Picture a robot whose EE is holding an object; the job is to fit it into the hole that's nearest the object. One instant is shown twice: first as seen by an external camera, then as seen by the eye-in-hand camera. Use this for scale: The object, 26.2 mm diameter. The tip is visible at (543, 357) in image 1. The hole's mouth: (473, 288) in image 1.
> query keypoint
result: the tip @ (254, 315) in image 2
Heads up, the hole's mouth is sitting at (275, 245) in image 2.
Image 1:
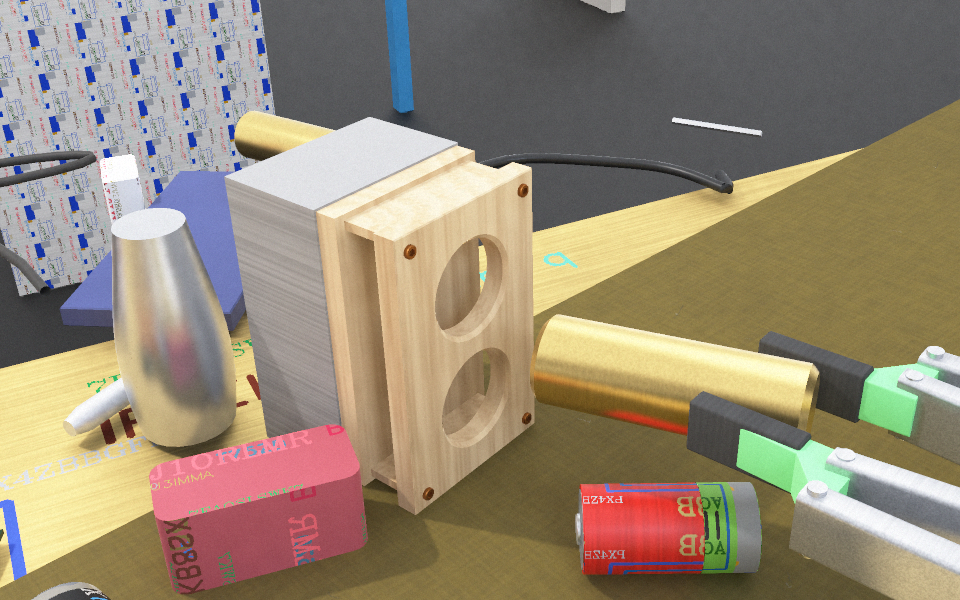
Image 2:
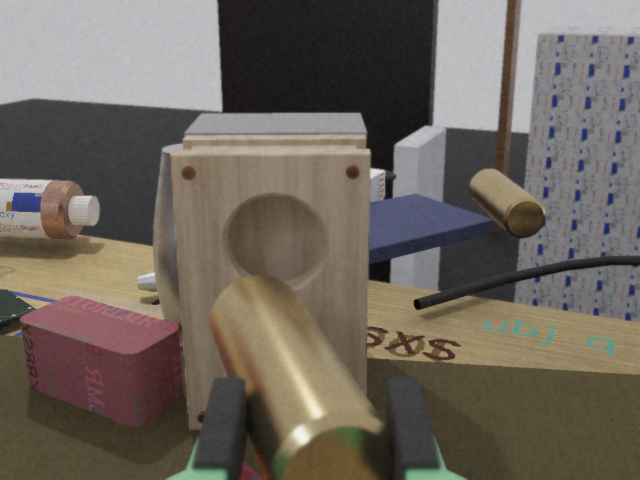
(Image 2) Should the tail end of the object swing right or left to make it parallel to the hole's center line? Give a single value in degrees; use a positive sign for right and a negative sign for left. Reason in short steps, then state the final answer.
Tip at (254, 315)
50 mm back along its center line: (301, 406)
If it were straight, that would be at (237, 411)
The difference has a component of 63.1 px right
At about 4.5 px/mm, that's 63.1 / 4.5 = 14.0 mm
Its tail end leans asin(14.0 / 50) = 16° that way, so its tip points left
Answer: -16
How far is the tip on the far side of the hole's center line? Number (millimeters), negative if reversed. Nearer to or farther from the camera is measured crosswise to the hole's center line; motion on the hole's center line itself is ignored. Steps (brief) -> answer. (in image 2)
Image 2: tip at (254, 315), hole at (275, 245)
Image 1: tip at (543, 357), hole at (473, 288)
Let g be the gap along the axis, d the offset away from image 2's camera, and s the offset to the right in image 2
s ≈ -2.4 mm
In image 2 it looks 20.7 mm out along the axis: 0.34 g + 0.94 d + 0.01 s = 20.7
In image 1 it looks 26.3 mm out along the axis: 0.81 g + 0.26 d + 0.52 s = 26.3
Solving: g = 30.5 mm, d = 11.0 mm
Answer: 11.0
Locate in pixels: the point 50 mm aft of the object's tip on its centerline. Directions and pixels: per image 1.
(714, 393)
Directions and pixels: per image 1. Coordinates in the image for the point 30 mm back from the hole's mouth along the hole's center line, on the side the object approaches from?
(552, 319)
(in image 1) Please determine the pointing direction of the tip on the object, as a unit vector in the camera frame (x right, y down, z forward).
[-0.92, -0.18, 0.36]
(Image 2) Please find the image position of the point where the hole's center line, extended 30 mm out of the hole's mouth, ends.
(269, 280)
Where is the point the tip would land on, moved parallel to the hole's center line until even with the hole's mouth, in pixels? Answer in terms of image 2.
(262, 275)
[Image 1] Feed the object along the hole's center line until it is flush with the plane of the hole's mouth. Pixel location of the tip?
(465, 324)
